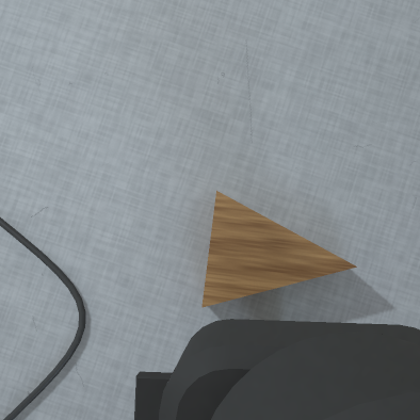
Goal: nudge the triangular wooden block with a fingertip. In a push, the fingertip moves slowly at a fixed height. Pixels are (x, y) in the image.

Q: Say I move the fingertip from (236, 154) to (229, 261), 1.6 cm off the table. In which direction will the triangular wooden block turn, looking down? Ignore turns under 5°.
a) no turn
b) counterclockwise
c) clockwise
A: b
